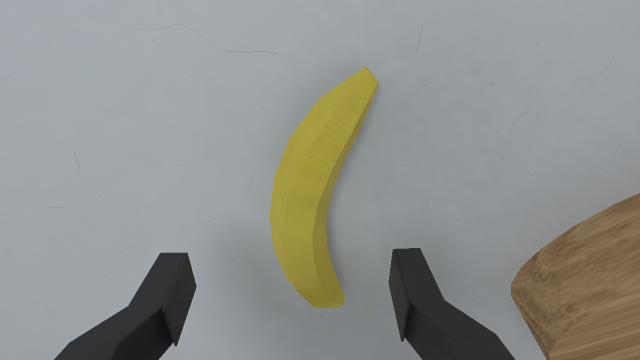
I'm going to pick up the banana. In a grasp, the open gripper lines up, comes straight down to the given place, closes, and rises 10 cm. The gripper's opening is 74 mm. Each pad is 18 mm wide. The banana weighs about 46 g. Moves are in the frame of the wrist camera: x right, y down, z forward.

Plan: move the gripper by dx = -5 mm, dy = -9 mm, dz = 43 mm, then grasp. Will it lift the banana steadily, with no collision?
Yes.

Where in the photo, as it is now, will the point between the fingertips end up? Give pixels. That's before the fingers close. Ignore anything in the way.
(288, 229)

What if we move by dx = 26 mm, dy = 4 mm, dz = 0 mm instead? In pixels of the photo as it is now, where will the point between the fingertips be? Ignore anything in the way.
(362, 279)

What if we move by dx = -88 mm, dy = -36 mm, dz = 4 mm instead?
(63, 171)

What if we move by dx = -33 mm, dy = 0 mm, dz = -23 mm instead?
(179, 285)

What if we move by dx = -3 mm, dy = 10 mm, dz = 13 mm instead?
(287, 286)

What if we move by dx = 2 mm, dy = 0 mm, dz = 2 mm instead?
(297, 266)

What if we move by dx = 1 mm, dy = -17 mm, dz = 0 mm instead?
(293, 223)

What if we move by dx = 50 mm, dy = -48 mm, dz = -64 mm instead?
(513, 109)

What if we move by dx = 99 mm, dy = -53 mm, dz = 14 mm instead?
(534, 131)
